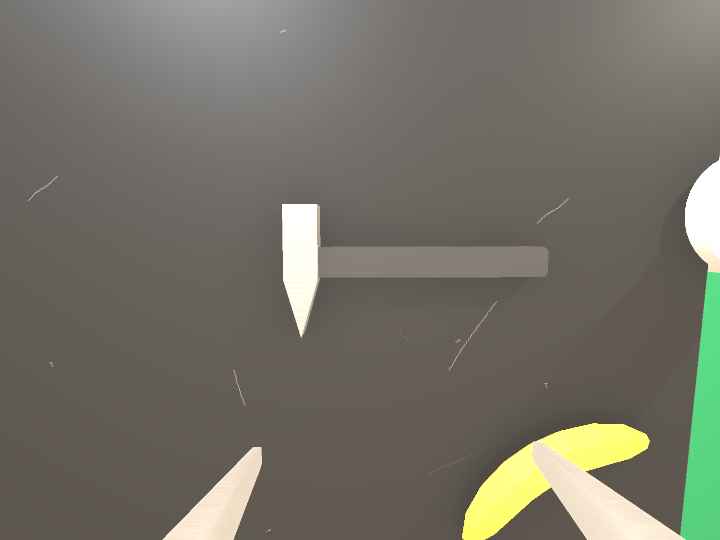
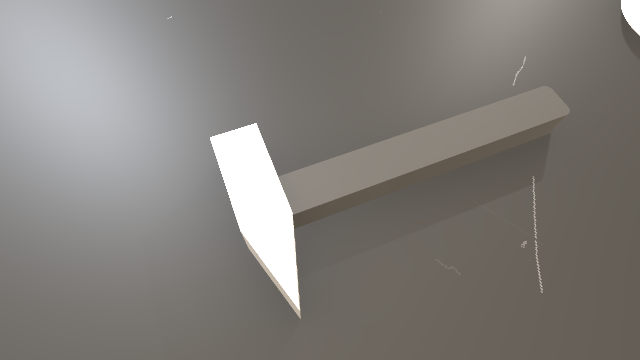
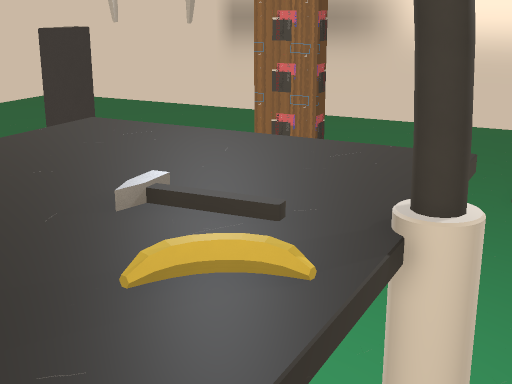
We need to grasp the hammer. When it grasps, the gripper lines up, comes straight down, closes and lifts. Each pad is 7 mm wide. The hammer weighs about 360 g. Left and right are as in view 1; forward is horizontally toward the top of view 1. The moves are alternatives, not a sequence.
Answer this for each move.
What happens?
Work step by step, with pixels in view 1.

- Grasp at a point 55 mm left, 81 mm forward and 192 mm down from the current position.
Open fingertips: (242, 216) and (355, 214)
Their height above the table: 7 mm
Way in: clear.
The fingers overlap it by 17 mm from their tips.
Width at the pads: 23 mm
Once gripped, the pads press on it head-on.
Weight: about 360 g
Center of mass: (315, 258), 32 mm horizontally from the middle of where it's gripped
The pads can hold that.
Answer: It's held firmly, and lifts cleanly.

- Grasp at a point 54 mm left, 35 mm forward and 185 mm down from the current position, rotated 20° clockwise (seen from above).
Open fingertips: (246, 260) and (354, 297)
Their height above the table: 14 mm
Way in: clear.
The fingers overlap it by 10 mm from their tips.
Width at the pads: 24 mm
Once gripped, the pads press on it about 10° from head-on.
Weight: about 360 g
Center of mass: (315, 258), 18 mm horizontally from the middle of where it's gripped
The pads can hold that.
Answer: It's held firmly, and lifts cleanly.

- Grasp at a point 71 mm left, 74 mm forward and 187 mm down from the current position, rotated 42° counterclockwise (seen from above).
Open fingertips: (234, 263) and (317, 184)
Their height above the table: 12 mm
Way in: clear.
The fingers overlap it by 12 mm from their tips.
They meet a corner or a slope.
That's too steep for friction to hold.
Answer: It slips out as the fingers close.

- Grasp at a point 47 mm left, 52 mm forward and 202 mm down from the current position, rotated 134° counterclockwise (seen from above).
Open fingertips: (271, 216) and (350, 292)
Their height above the table: -3 mm
Way in: a finger hits the table at (271, 212).
Answer: A finger hits the table on the way in.

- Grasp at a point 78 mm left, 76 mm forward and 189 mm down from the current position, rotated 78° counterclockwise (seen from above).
Open fingertips: (257, 277) and (277, 164)
Their height above the table: 10 mm
Way in: clear.
Between the pads: nothing. They close 7 mm to the side of it.
Answer: The fingers miss it, and close on air.

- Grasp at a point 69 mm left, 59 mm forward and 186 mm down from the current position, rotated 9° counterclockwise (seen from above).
Open fingertips: (222, 255) and (335, 236)
Their height above the table: 13 mm
Way in: clear.
The fingers overlap it by 11 mm from their tips.
Width at the pads: 23 mm
Once gripped, the pads press on it head-on.
Weight: about 360 g
Center of mass: (315, 258), 15 mm horizontally from the middle of where it's gripped
The pads can hold that.
Answer: It's held firmly, and lifts cleanly.
